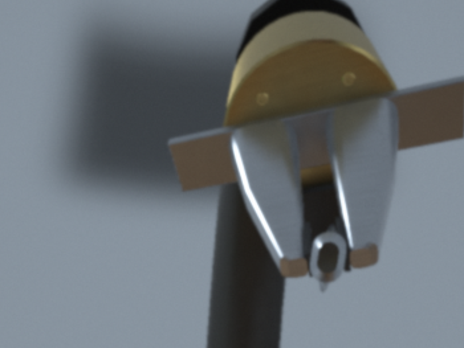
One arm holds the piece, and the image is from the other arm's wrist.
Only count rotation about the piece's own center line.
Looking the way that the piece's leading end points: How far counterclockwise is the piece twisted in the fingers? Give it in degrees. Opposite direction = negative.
16
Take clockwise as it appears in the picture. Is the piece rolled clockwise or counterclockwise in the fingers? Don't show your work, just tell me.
Clockwise
